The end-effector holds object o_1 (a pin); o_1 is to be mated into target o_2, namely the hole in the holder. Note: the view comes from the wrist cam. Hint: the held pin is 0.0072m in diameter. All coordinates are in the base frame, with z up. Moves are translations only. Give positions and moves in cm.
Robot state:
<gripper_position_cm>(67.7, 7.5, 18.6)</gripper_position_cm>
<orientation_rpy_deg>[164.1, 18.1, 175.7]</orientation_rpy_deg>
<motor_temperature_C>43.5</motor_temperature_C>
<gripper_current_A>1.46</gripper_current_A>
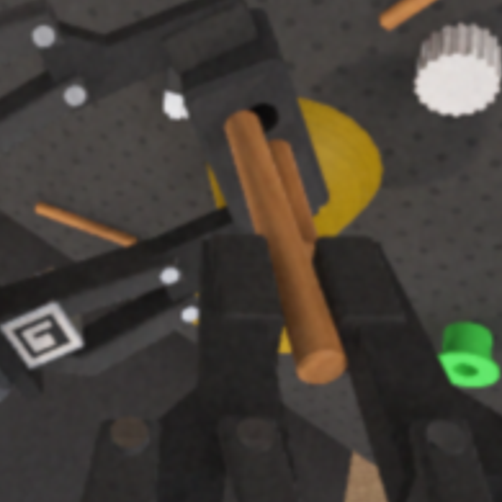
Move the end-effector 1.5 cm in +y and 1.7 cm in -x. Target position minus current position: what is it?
(-1.7, 1.5, 0.0)

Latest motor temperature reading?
43.5 C
